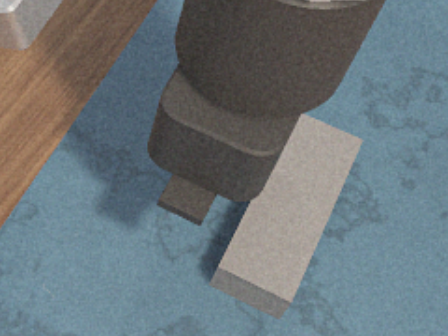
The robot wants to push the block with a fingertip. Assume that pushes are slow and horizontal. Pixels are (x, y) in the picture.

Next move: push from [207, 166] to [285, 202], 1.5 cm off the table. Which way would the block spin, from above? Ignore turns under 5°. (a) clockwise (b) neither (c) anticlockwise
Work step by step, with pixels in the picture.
In the picture, it goes mostly right.
The center of mass is at [287, 210]. Projected to the push's height, it's at [291, 205].
The push's line passes through the center of mass.
Pushing right, through the center of mass, slides it with almost no turn.
Answer: b
